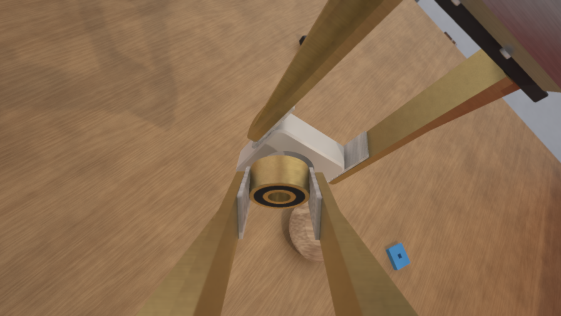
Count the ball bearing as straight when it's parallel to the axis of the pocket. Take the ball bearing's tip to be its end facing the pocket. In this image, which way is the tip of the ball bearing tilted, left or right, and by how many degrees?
Left, 6 degrees
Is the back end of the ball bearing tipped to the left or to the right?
right
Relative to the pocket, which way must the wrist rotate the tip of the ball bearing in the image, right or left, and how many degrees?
Right, 6 degrees
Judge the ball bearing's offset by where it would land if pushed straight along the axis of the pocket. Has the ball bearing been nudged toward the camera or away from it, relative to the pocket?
Toward it
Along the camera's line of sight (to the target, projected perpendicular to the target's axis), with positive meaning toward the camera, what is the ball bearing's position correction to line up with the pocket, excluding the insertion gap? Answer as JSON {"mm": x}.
{"mm": -16}
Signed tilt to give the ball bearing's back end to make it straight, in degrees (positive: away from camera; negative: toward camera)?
-9°
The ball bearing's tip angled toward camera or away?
toward
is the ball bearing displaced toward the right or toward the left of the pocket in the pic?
toward the left
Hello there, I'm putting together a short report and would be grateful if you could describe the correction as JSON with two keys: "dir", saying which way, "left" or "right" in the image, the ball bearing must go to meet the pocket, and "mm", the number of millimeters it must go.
{"dir": "right", "mm": 5}
